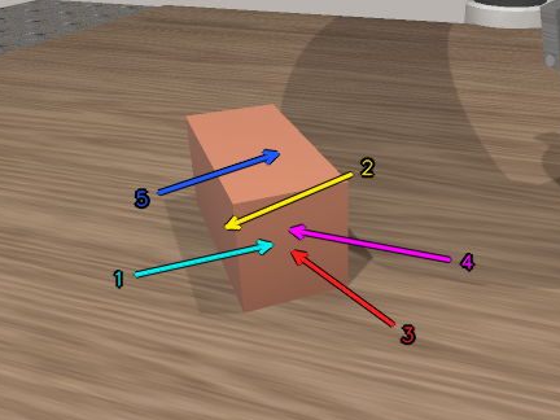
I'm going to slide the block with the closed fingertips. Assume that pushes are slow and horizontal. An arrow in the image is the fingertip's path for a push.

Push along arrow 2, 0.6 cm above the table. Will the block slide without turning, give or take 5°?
No
